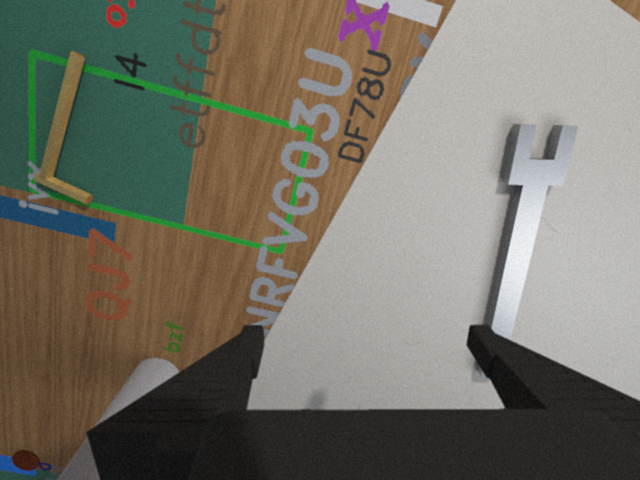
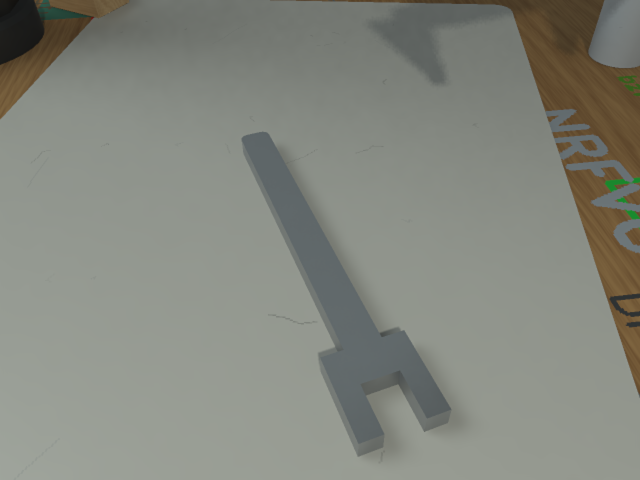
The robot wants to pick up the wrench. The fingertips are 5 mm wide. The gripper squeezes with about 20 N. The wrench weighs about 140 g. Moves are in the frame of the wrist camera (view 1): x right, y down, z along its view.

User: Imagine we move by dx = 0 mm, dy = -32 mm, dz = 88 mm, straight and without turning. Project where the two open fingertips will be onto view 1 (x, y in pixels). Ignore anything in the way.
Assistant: [288, 236] and [402, 236]

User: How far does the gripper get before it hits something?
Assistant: All the way

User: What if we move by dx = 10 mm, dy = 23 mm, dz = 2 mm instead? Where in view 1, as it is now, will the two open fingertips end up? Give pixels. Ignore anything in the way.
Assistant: [295, 406] and [494, 405]

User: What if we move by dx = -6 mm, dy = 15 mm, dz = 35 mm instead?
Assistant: [262, 349] and [417, 349]

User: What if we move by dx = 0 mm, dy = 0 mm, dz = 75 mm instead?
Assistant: [286, 297] and [408, 297]

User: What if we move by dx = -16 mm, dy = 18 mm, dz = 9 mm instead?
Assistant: [220, 380] and [409, 380]

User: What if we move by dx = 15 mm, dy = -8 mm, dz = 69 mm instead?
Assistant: [314, 283] and [440, 283]
